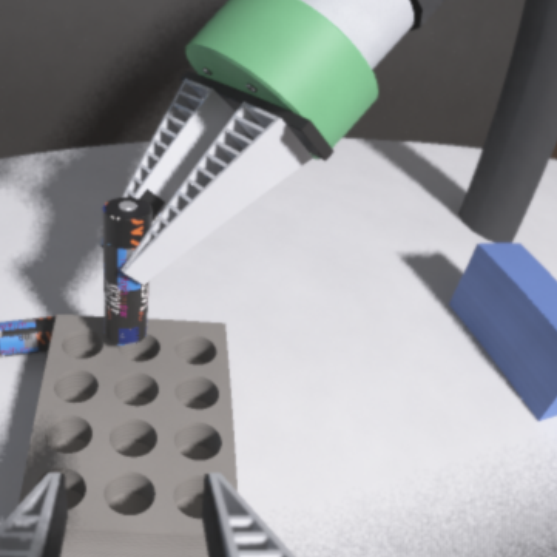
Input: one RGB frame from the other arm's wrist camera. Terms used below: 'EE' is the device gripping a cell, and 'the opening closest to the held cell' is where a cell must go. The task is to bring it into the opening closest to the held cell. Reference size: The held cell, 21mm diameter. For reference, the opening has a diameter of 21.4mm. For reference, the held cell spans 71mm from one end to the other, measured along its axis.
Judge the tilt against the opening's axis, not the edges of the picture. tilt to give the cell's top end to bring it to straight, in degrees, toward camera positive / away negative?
+2°
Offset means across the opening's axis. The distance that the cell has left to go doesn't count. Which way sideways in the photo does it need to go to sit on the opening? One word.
right
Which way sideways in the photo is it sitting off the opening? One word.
left
